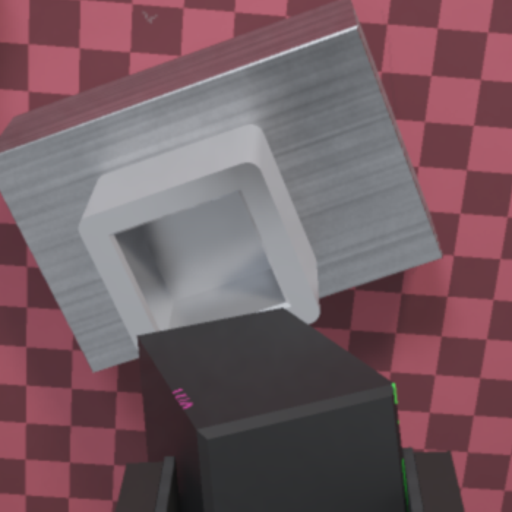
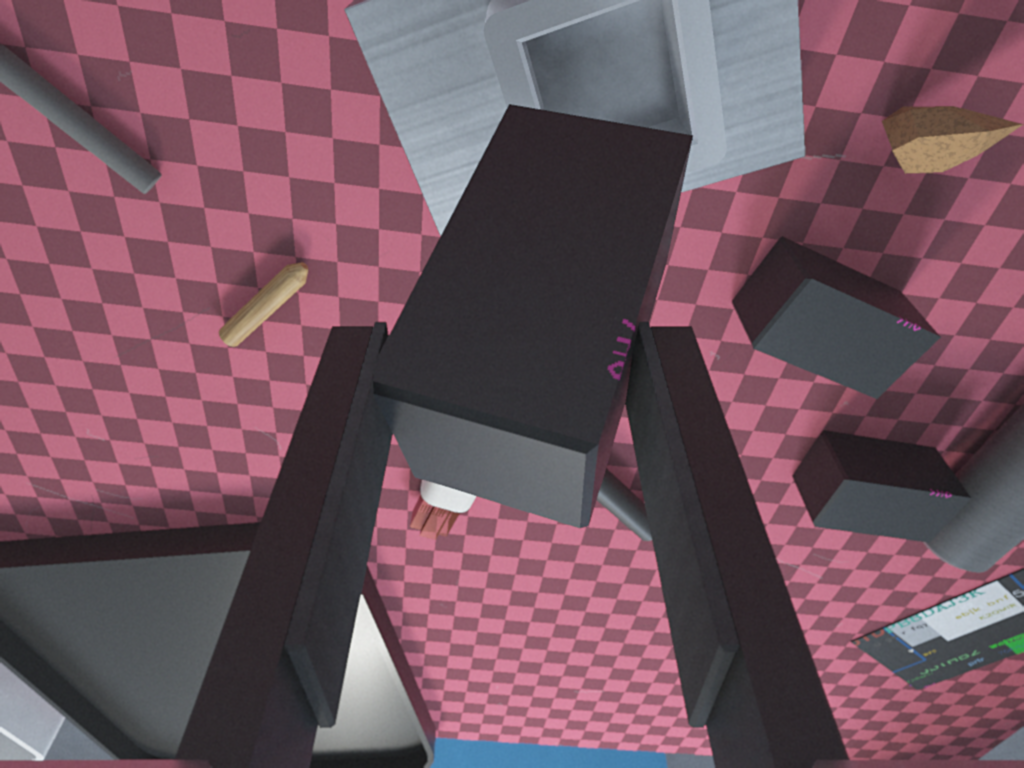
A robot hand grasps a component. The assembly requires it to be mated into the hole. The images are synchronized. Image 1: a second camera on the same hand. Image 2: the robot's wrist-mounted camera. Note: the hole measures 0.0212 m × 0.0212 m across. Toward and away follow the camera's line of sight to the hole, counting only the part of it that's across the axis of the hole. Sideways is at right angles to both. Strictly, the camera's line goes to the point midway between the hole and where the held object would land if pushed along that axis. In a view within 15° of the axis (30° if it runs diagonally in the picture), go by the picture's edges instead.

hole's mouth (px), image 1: [200, 271]
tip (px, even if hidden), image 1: [218, 396]
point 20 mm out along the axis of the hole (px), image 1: [188, 353]
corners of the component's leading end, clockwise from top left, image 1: [142, 338], [276, 312], [290, 452], [155, 485]
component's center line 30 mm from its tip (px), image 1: [292, 491]
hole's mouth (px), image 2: [611, 94]
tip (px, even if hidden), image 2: [596, 186]
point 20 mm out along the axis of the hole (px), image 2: [629, 139]
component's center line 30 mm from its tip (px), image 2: [509, 409]
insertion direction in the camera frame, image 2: [0.01, -0.63, 0.78]
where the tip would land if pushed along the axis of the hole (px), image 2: [576, 105]
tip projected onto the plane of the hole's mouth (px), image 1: [231, 261]
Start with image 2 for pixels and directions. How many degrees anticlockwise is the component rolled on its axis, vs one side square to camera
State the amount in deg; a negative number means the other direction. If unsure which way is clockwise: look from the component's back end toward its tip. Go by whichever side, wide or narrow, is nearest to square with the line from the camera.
13.5
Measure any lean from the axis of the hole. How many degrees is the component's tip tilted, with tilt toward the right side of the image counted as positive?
25.6°
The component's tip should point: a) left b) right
a
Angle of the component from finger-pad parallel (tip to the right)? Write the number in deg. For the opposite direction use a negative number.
19.1
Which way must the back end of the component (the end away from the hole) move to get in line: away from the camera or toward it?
Toward it
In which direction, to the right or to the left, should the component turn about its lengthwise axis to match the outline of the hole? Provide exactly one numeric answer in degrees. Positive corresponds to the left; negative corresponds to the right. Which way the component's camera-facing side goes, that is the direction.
17.9
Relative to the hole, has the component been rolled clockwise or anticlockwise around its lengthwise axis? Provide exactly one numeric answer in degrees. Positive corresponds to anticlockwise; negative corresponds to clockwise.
-17.9
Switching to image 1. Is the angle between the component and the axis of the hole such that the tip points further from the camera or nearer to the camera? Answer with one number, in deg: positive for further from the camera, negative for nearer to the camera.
25.1
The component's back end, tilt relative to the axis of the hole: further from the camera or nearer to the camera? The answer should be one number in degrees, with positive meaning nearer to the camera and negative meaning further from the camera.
25.1
